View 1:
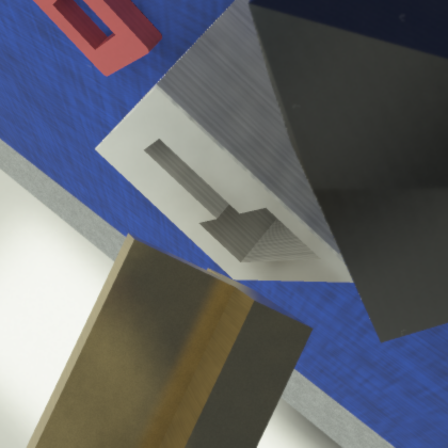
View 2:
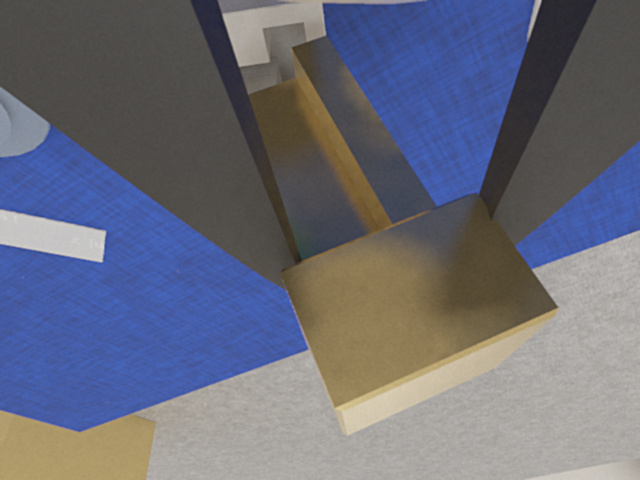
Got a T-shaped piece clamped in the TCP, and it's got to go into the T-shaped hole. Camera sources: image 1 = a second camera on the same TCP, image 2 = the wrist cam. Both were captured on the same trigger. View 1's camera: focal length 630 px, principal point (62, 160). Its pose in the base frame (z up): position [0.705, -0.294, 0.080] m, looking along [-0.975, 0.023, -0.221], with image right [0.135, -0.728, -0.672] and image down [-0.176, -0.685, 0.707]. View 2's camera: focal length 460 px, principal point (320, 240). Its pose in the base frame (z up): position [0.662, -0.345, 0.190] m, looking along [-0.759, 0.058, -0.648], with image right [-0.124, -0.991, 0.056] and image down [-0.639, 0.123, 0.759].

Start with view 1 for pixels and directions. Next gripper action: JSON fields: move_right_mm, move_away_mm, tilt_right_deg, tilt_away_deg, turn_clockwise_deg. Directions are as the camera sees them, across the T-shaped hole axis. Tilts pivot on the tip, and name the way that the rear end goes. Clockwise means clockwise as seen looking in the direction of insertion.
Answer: {"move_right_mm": -8.1, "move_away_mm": -1.4, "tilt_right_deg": -14, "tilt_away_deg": -17, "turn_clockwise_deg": 0}
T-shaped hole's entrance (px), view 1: (213, 202)
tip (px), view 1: (205, 271)
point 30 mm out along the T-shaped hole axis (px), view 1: (124, 306)
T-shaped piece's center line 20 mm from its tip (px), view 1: (165, 355)
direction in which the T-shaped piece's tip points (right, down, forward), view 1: [0.43, -0.90, 0.01]
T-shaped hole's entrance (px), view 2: (261, 79)
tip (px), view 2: (283, 94)
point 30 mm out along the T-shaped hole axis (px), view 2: (259, 129)
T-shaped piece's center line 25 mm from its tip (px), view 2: (309, 145)
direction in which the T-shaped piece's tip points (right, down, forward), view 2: [-0.38, -0.80, 0.46]
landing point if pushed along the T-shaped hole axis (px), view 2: (283, 75)
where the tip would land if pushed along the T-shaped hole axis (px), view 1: (241, 228)
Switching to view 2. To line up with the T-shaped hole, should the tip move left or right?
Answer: left
